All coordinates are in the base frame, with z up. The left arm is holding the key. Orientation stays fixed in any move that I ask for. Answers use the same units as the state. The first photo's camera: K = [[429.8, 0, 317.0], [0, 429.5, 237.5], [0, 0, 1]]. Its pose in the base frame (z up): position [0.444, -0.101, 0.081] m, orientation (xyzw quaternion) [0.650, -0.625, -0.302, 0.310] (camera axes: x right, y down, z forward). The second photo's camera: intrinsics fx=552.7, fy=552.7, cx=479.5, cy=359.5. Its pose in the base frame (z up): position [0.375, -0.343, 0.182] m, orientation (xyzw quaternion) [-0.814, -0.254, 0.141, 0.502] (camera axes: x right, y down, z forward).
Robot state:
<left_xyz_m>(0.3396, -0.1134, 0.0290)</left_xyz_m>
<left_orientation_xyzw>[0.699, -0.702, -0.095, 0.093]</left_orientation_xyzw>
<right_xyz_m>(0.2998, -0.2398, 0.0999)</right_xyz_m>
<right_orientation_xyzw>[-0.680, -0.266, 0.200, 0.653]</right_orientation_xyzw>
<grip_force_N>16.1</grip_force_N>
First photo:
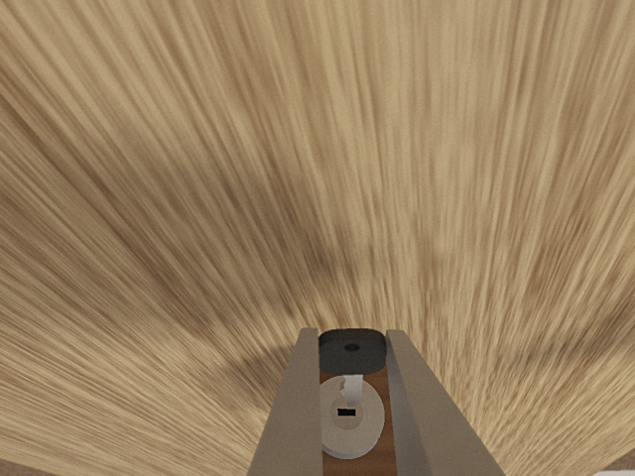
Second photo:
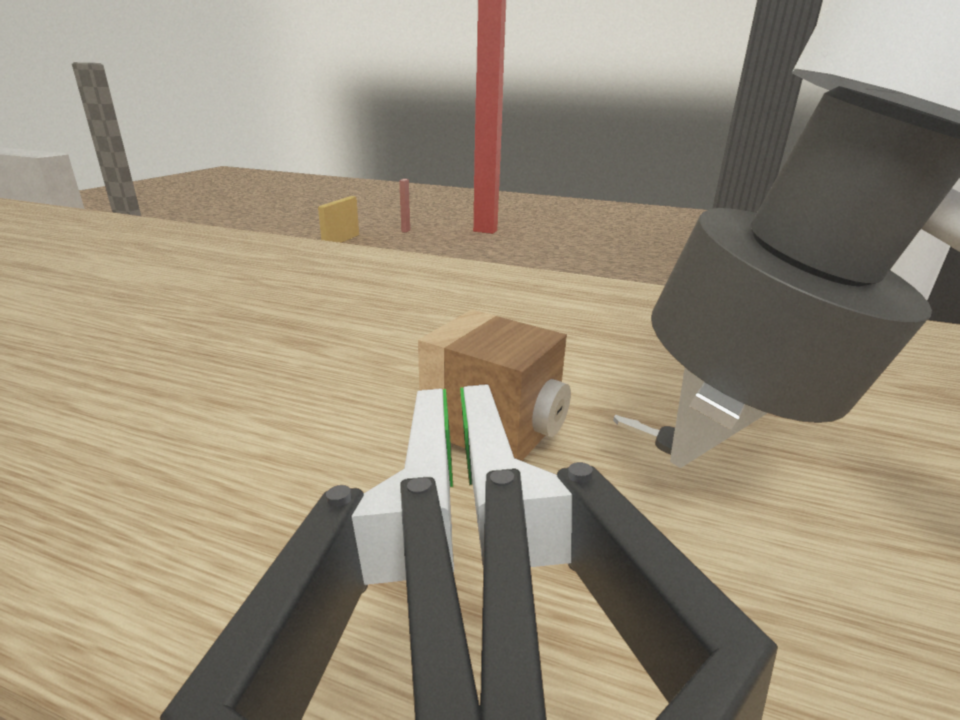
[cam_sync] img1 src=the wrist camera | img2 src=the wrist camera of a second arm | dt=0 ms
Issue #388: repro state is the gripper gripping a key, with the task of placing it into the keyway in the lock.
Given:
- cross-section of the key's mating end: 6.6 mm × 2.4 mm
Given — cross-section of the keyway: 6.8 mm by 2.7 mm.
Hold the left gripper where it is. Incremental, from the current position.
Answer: (0.0000, 0.0000, 0.0000)

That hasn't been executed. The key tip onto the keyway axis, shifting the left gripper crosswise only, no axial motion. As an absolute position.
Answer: (0.3396, -0.1141, 0.0235)

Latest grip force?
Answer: 16.1 N
